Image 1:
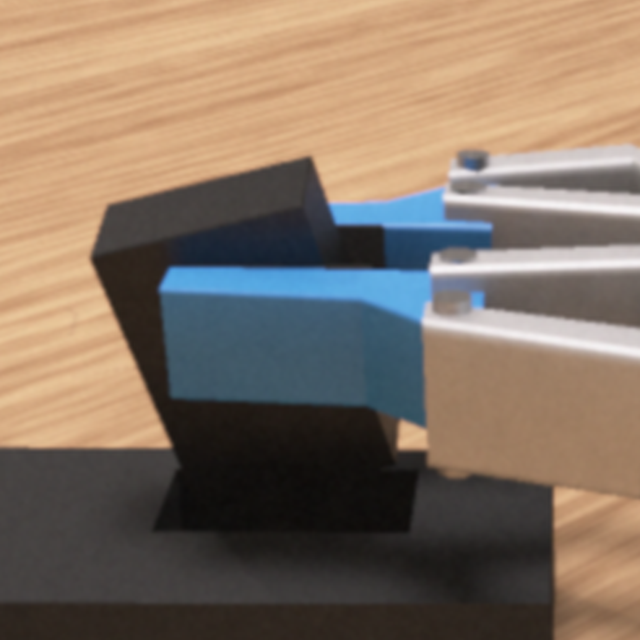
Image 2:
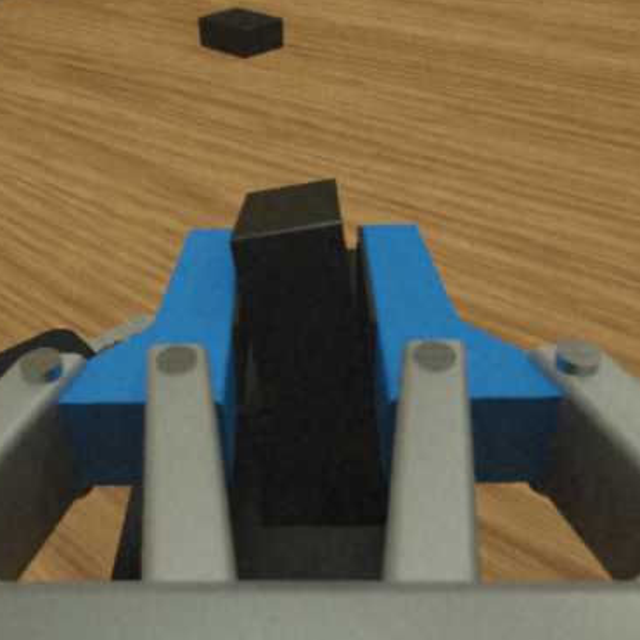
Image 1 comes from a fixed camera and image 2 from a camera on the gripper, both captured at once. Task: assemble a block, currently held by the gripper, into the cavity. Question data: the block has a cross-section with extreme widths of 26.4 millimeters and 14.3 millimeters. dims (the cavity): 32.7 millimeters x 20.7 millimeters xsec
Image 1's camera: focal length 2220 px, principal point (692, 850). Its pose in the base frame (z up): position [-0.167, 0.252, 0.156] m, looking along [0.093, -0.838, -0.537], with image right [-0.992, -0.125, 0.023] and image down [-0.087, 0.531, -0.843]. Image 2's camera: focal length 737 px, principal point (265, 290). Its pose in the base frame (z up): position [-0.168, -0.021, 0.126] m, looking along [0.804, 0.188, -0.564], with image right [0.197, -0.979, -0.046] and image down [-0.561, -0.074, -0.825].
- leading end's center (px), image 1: (301, 459)
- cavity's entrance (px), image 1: (289, 499)
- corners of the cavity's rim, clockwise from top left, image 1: (176, 468), (420, 469), (410, 533), (151, 532)
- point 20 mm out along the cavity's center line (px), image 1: (278, 352)
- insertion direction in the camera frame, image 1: [-0.02, 0.84, 0.54]
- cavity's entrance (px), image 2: (326, 443)
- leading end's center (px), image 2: (327, 427)
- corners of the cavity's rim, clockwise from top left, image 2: (266, 377), (380, 376), (402, 526), (259, 527)
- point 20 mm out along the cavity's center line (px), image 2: (326, 347)
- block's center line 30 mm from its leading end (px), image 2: (295, 245)
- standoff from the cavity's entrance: 5.6 mm
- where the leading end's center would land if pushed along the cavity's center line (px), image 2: (327, 452)
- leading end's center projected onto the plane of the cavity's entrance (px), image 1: (304, 499)
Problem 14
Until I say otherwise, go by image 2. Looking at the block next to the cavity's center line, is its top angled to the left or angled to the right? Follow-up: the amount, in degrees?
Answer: left, 9°
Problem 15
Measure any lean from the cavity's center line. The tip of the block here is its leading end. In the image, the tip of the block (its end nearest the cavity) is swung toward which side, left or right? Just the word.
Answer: right
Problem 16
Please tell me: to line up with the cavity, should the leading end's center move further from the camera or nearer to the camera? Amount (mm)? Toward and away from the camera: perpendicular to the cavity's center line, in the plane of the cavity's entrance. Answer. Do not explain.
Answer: further, 2.0 mm
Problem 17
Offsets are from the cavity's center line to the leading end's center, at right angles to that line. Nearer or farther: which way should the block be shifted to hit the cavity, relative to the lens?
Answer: Farther
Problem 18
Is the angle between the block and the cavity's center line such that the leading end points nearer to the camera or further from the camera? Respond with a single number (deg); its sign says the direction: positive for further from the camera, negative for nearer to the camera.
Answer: -14
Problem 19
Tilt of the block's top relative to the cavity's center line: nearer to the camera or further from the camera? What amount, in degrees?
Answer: further, 14°
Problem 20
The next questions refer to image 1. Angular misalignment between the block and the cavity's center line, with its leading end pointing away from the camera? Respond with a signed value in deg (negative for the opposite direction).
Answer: 7
